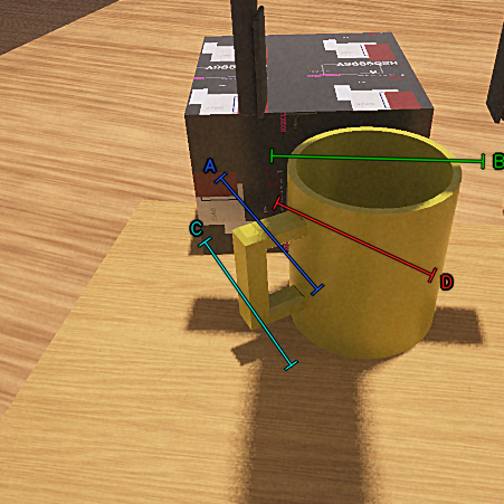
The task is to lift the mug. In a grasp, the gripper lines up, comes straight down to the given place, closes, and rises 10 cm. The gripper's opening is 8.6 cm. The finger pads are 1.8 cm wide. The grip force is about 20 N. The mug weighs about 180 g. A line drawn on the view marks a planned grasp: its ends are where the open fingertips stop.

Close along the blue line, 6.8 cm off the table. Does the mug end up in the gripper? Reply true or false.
false
